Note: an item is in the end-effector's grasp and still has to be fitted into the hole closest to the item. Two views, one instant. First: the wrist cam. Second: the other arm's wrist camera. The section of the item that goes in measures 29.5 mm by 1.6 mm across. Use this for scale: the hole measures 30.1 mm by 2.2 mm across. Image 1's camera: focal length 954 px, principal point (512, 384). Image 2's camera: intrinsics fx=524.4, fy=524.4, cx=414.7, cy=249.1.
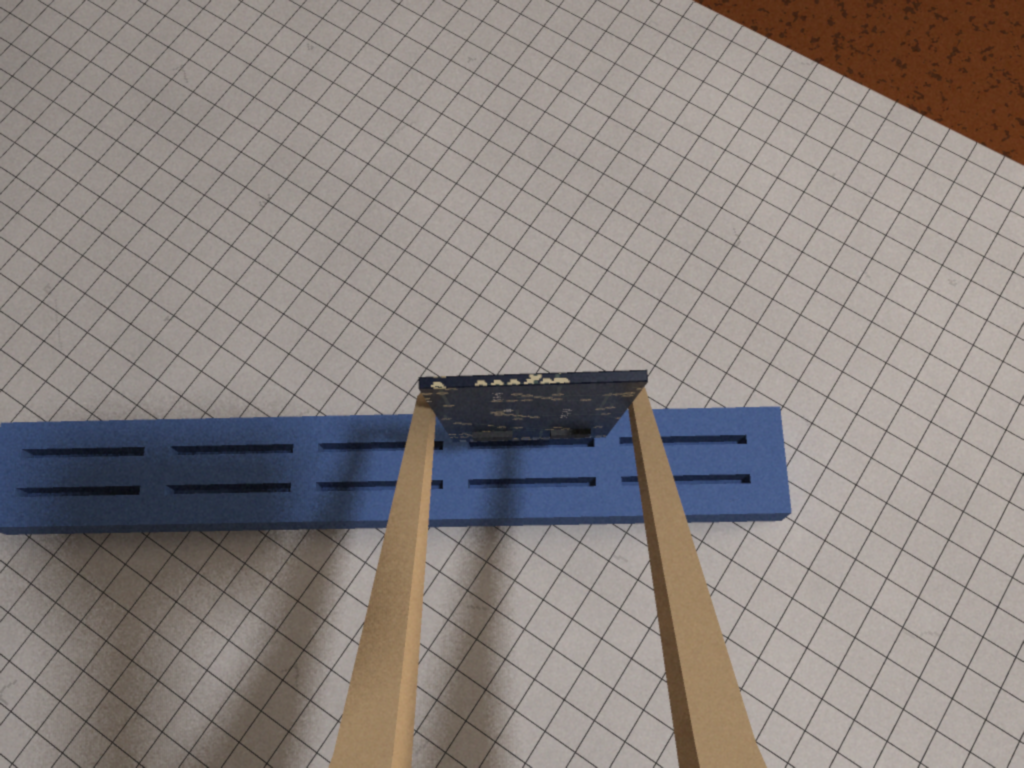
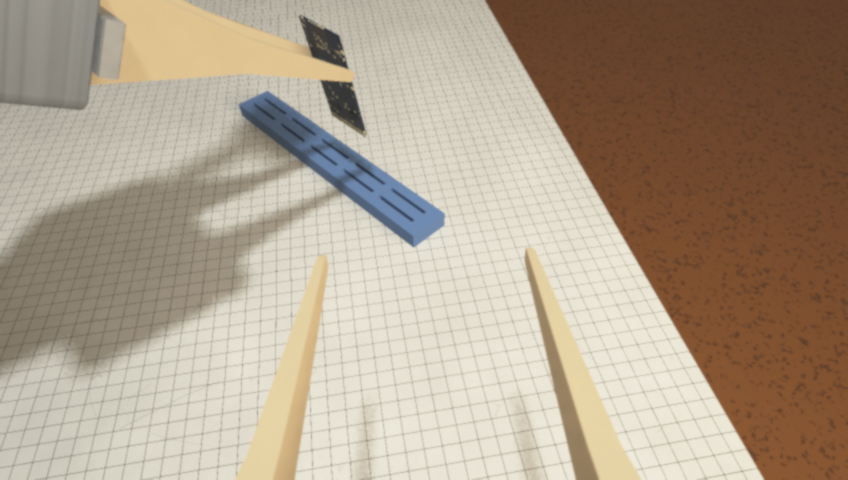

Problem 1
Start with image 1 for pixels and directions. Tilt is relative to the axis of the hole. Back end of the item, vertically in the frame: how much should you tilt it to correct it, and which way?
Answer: 9°, up
